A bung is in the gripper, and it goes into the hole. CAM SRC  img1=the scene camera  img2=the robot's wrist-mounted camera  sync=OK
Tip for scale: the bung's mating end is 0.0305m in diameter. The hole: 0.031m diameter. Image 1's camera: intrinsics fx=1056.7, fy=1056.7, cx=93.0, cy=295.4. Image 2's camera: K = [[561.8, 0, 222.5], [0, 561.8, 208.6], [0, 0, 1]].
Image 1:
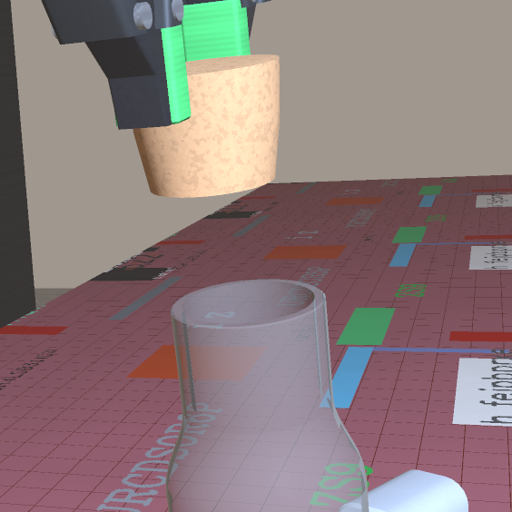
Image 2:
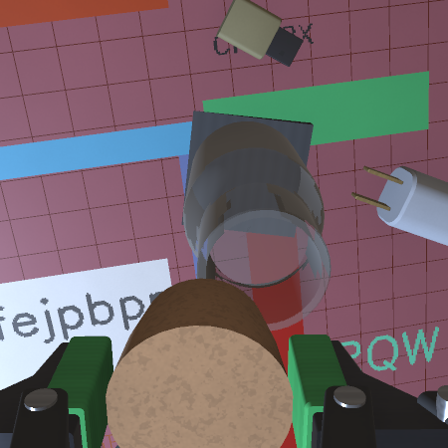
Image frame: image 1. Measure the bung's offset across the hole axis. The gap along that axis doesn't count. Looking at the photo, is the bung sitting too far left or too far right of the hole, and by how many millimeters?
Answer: Too far left, 5.1 mm

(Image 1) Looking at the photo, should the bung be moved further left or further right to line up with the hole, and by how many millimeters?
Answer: Further right, 5.1 mm

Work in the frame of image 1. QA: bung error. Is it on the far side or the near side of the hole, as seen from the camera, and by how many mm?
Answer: Near side, 14.5 mm

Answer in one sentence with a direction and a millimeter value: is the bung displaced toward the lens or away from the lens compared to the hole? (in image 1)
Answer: It is displaced 14.5 mm toward the lens.

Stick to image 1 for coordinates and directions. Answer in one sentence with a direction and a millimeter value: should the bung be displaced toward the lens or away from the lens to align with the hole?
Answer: It should be displaced 14.5 mm away from the lens.
